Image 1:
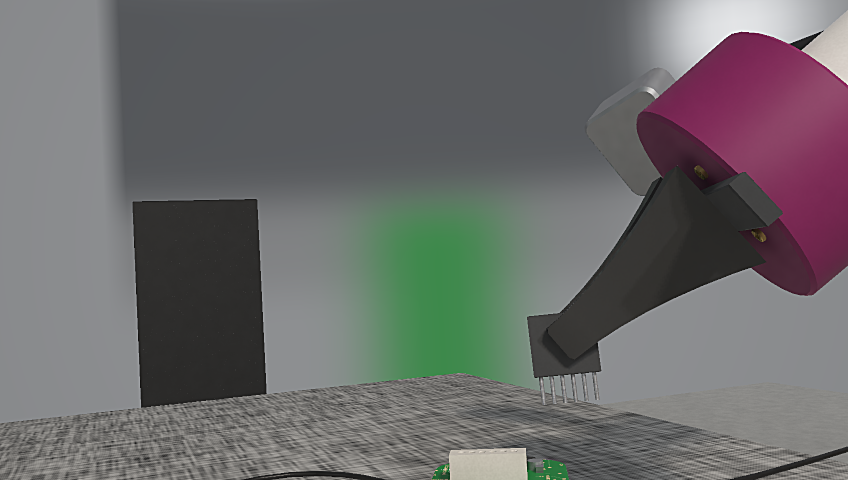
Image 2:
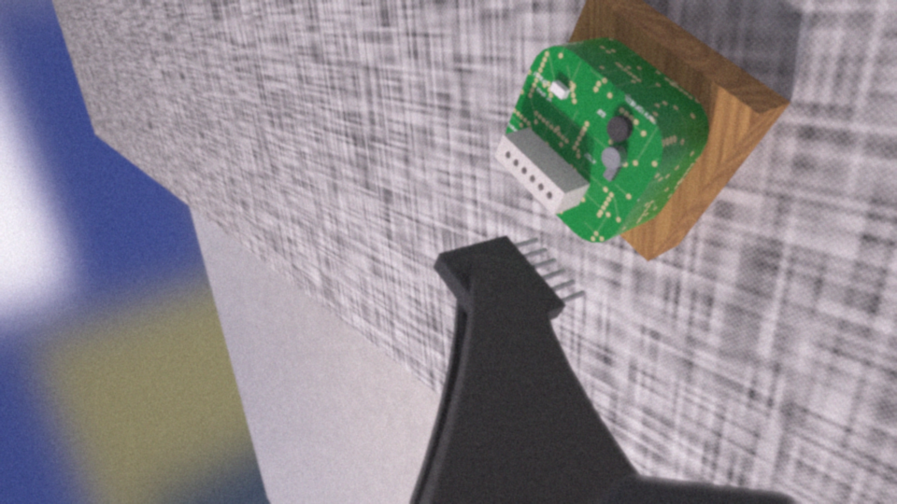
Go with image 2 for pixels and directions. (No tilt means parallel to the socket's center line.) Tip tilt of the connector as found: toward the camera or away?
As found, the tip is tilted 2.8° away from the camera.

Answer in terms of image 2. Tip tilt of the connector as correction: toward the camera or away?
As correction, the tip should be tilted 2.8° toward the camera.

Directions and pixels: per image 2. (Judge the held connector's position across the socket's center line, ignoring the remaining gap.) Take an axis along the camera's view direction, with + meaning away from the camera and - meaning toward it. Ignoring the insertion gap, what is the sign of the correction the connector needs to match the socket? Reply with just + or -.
+

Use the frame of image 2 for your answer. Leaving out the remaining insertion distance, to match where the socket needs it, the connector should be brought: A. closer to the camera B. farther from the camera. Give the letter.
B

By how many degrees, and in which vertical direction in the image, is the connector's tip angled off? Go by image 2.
5.4° down

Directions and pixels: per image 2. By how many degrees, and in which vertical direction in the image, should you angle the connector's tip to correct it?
5.4° up

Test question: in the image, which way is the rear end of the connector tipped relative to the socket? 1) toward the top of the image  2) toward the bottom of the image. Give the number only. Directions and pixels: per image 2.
1

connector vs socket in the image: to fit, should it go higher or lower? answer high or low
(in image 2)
high

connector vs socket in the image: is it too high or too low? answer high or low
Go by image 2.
low

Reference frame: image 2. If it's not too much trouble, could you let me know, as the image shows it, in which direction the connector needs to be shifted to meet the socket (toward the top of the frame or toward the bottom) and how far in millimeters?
Toward the top of the frame, 24.4 mm
